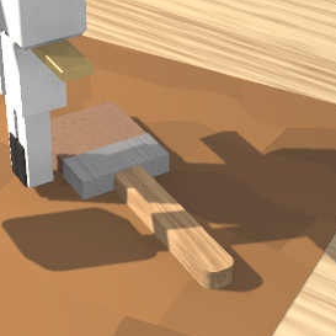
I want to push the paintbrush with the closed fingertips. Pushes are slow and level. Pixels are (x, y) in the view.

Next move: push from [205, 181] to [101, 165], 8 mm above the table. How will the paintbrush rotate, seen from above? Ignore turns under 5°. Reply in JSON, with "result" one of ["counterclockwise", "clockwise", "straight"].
{"result": "straight"}
